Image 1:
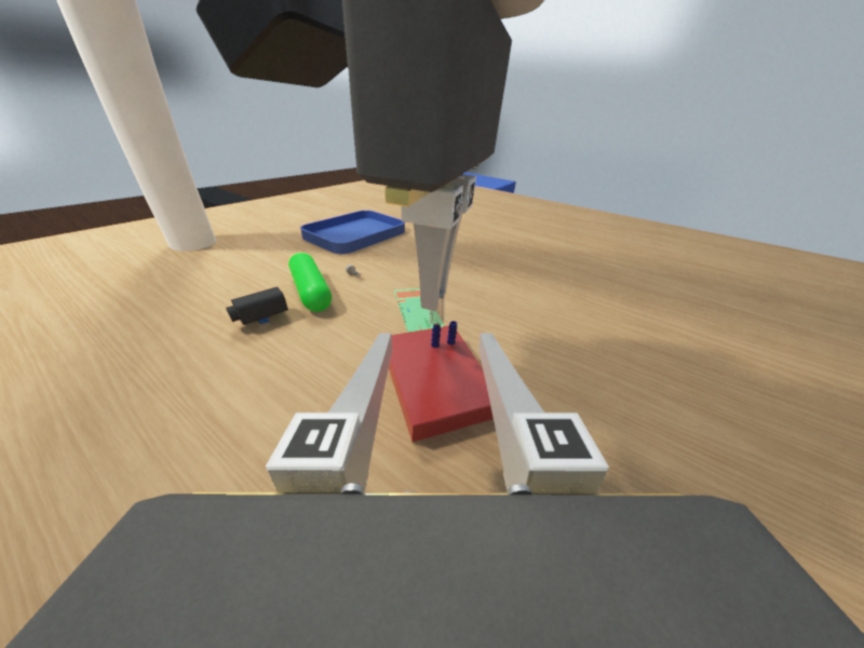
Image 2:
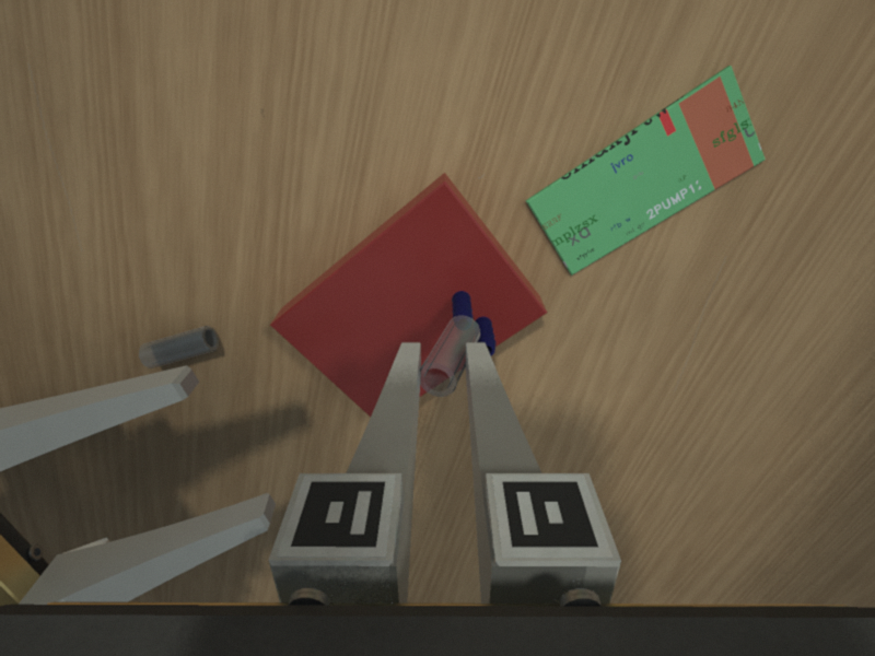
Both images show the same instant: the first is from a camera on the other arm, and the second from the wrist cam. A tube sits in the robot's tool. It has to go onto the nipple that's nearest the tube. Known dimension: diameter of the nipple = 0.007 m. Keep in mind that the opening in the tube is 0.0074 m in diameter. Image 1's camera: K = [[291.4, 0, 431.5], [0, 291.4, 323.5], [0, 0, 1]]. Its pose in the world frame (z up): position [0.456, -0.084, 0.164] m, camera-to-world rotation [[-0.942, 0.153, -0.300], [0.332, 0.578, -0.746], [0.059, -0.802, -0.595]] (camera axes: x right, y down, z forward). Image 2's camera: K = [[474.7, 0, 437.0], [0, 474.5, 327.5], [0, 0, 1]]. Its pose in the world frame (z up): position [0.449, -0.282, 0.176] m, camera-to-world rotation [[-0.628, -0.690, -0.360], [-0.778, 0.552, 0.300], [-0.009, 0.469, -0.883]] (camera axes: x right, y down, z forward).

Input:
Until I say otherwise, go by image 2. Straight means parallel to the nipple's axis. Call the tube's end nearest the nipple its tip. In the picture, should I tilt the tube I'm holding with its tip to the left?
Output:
Yes
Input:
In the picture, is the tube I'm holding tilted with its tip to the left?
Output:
No
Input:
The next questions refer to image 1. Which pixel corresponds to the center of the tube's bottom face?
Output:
(437, 319)
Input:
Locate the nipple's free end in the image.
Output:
(436, 325)
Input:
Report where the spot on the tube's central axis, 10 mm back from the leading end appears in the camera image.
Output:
(436, 310)
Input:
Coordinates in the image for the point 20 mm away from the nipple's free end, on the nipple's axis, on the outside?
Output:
(438, 302)
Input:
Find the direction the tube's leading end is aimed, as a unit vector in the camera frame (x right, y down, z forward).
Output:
[0.03, 0.61, 0.79]
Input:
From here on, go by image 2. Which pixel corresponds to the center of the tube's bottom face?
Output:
(463, 330)
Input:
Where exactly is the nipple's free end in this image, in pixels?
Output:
(463, 323)
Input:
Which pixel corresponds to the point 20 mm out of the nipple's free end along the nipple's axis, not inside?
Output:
(465, 354)
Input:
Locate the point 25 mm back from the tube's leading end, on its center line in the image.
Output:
(441, 371)
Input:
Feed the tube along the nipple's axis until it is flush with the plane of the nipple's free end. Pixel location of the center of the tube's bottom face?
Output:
(463, 322)
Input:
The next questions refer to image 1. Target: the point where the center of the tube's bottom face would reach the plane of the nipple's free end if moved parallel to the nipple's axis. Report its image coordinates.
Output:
(436, 325)
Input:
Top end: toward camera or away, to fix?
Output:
away
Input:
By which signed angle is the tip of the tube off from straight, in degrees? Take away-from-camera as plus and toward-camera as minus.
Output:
+16°
